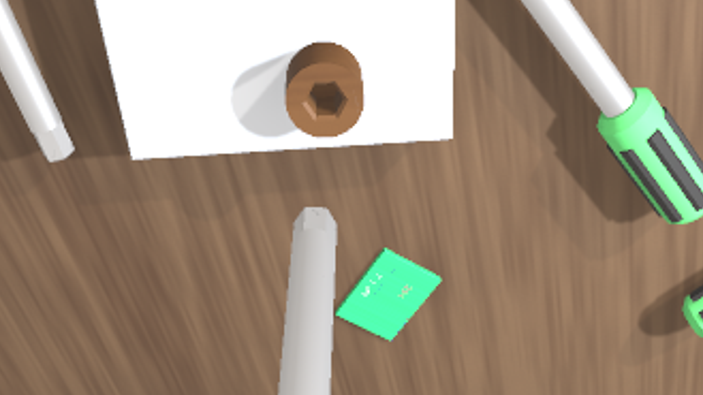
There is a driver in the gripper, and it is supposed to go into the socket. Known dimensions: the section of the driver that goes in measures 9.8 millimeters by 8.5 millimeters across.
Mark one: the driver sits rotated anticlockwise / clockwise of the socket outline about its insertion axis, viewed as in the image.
clockwise
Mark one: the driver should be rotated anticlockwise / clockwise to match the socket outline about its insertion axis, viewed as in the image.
anticlockwise
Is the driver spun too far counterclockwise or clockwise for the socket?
Clockwise
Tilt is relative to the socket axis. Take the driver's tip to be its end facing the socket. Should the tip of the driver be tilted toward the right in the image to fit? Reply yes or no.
no
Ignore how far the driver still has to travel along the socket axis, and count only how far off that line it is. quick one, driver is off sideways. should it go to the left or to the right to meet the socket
to the right
